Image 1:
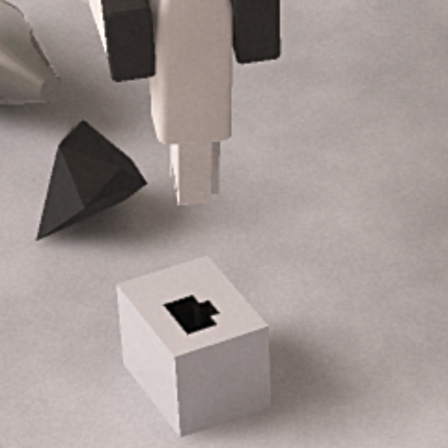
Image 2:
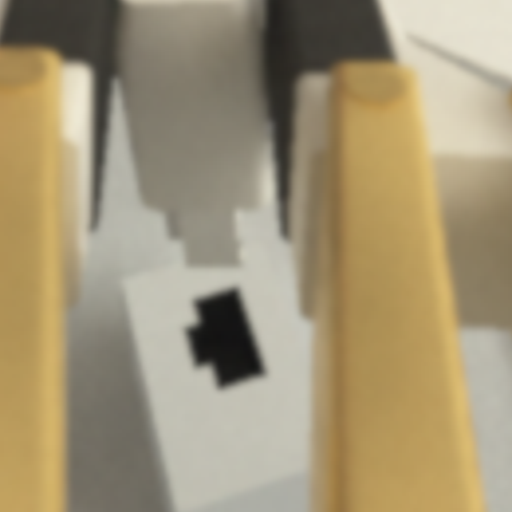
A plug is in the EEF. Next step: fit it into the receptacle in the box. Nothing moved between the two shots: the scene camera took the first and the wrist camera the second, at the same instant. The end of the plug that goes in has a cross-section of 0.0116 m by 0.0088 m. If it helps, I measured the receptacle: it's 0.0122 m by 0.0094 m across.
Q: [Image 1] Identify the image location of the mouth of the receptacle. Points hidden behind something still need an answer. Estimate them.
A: [190, 314]

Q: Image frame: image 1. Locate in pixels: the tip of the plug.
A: [190, 189]

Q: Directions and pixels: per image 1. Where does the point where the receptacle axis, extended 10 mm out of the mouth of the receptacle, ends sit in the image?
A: [187, 276]

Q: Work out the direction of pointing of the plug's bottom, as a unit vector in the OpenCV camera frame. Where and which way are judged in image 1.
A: [-0.06, 0.77, 0.63]

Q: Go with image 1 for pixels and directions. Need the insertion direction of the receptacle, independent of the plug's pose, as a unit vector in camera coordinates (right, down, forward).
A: [-0.01, 0.76, 0.66]

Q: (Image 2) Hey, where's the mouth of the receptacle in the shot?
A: [228, 336]

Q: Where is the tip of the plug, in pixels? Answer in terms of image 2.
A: [213, 220]

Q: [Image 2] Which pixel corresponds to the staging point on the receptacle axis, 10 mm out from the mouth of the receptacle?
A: [228, 300]

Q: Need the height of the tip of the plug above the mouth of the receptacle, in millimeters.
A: 31.0

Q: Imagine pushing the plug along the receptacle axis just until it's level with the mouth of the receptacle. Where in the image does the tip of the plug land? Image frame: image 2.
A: [215, 341]

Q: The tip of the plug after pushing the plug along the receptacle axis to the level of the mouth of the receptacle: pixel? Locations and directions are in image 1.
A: [198, 311]

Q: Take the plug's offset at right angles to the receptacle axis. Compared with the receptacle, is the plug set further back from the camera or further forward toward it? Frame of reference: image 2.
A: Further forward

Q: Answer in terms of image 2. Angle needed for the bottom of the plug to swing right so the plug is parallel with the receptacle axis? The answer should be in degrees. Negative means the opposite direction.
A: -3

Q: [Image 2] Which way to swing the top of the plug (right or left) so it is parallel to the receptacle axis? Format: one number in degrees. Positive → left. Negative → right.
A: -3

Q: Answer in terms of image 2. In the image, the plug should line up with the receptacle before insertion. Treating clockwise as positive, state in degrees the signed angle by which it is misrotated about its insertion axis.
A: +17°

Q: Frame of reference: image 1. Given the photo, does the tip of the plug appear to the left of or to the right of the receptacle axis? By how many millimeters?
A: 1.8 mm right

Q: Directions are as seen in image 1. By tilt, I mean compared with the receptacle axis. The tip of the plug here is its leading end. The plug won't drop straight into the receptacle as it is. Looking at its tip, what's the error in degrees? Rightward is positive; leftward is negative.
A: -3°
